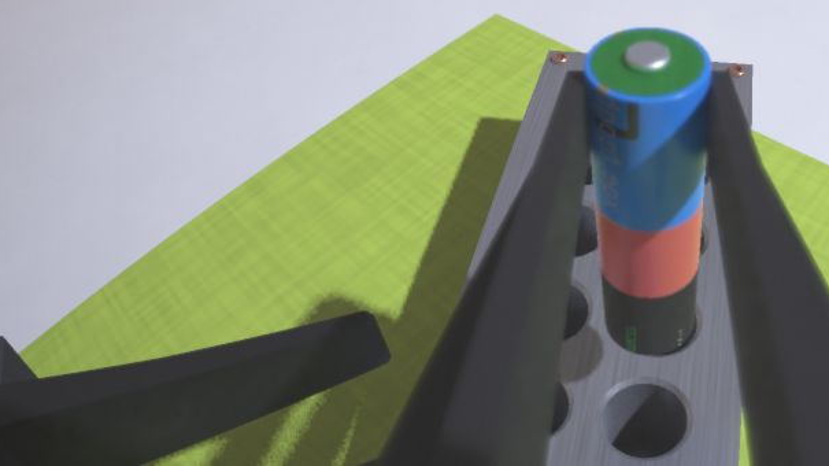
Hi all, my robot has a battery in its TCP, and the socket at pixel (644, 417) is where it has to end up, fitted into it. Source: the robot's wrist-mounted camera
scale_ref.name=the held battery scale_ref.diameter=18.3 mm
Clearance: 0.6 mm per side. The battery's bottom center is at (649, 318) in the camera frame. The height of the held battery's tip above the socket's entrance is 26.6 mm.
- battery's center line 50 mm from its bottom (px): (648, 138)
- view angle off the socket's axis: 25.8 deg
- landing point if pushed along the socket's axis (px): (649, 380)

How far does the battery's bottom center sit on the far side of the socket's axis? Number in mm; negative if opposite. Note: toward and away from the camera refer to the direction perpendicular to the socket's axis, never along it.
9.8

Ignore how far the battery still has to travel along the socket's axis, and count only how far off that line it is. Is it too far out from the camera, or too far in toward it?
Too far out from the camera, 9.8 mm.

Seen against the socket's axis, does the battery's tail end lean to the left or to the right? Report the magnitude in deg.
left, 0.3 deg

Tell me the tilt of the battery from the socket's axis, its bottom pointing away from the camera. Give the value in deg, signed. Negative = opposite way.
-0.5

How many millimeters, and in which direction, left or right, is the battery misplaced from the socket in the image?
1.1 mm, right

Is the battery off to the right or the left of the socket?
It's off to the right.
